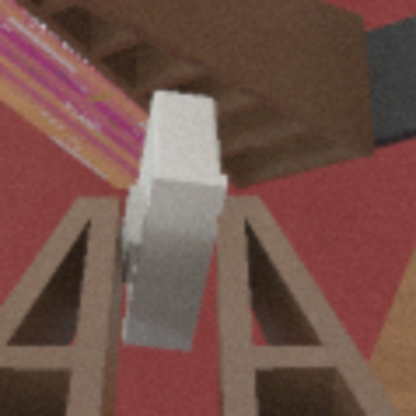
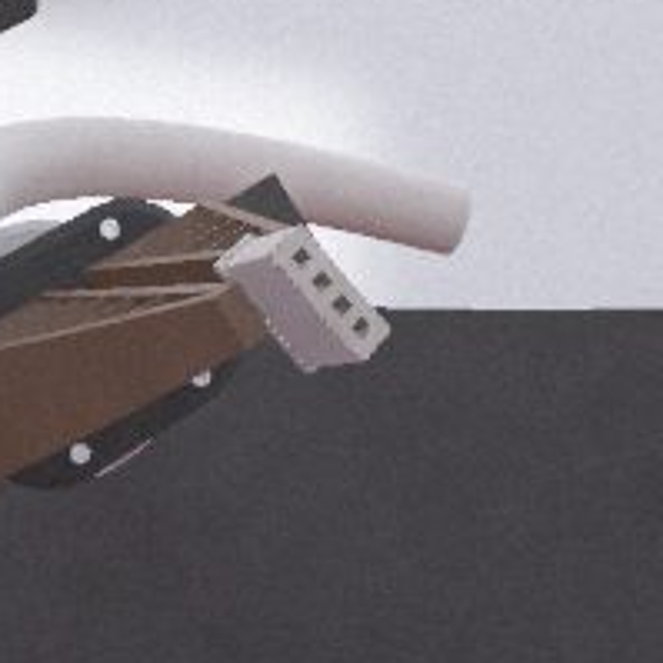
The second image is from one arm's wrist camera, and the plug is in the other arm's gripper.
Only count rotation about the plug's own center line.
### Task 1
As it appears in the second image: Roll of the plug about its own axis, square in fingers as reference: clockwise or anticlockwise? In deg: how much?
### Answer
10° anticlockwise
